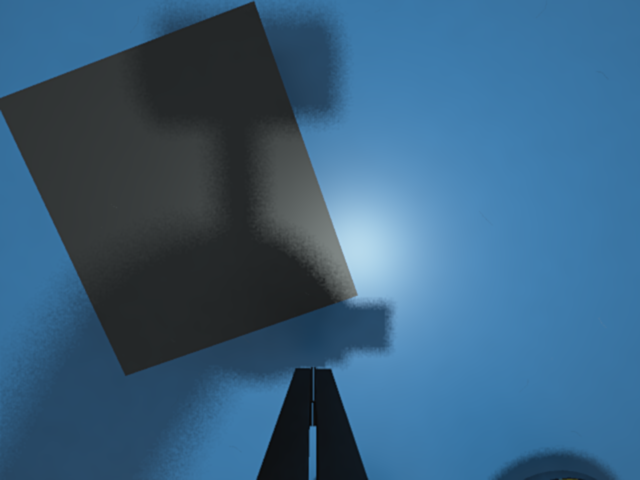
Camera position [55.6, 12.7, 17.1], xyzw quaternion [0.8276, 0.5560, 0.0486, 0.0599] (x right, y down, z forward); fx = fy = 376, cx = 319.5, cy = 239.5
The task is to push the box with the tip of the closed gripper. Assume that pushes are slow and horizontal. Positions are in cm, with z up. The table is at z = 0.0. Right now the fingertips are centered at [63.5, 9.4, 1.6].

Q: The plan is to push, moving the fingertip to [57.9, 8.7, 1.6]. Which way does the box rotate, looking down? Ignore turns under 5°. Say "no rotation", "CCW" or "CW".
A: no rotation
